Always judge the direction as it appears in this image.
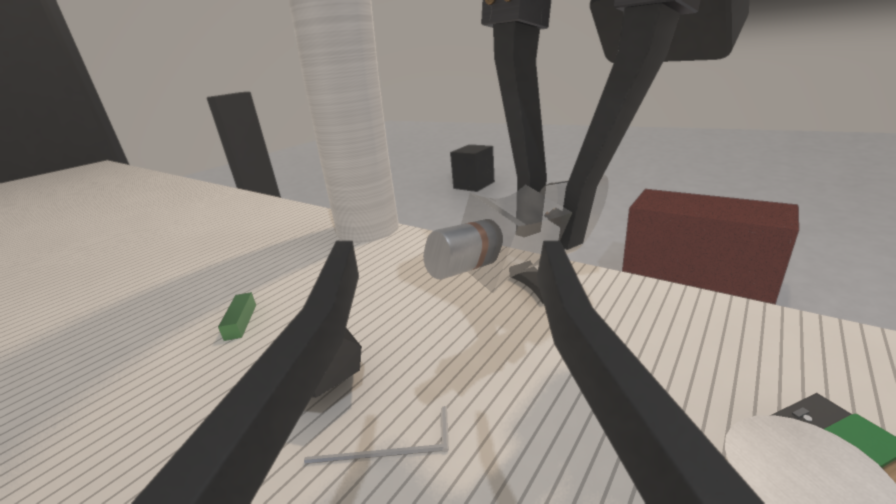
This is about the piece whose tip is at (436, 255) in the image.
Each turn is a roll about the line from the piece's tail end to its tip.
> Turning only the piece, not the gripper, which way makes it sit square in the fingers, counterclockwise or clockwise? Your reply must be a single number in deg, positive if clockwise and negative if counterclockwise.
-17
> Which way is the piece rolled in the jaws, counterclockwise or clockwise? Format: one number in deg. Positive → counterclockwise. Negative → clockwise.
-17
